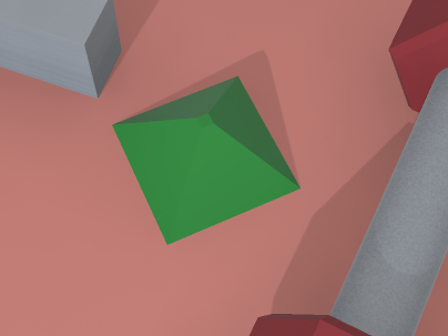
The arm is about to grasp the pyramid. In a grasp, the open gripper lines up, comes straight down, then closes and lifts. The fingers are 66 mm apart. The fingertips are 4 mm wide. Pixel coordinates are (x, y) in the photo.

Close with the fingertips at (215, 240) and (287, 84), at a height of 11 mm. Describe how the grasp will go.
It slips out of the fingers as they lift.
